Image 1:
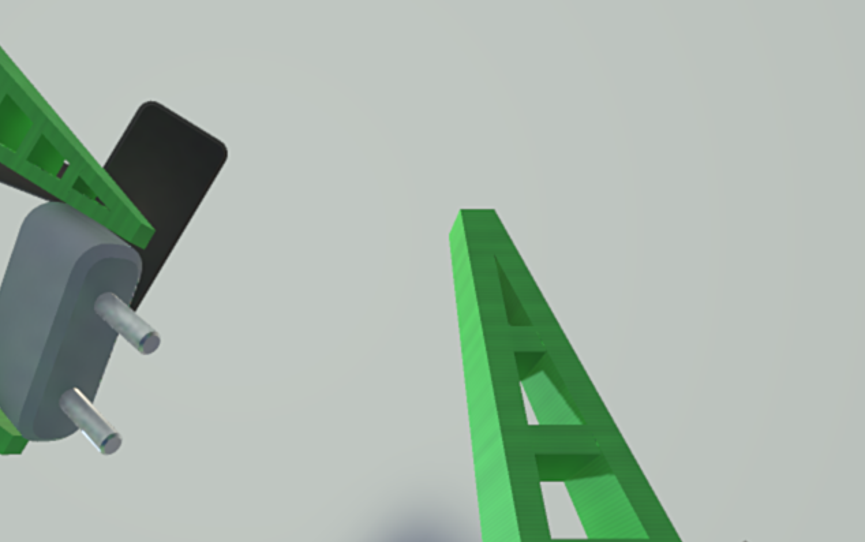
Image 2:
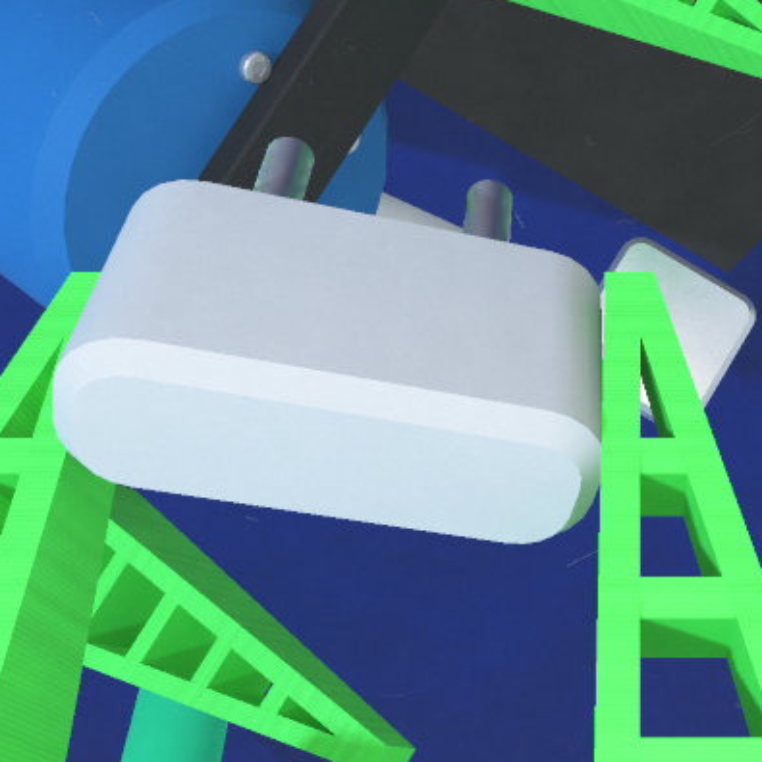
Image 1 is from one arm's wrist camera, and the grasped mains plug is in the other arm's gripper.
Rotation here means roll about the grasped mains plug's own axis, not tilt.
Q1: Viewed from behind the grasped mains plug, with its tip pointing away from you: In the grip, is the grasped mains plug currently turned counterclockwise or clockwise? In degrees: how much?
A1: Clockwise, 16.2 deg
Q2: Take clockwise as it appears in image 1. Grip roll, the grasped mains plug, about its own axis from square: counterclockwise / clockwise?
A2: Counterclockwise
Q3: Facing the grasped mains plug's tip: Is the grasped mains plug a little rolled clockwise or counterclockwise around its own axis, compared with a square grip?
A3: Counterclockwise
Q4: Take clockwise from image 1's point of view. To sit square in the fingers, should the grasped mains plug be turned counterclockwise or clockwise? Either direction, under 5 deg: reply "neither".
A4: Clockwise
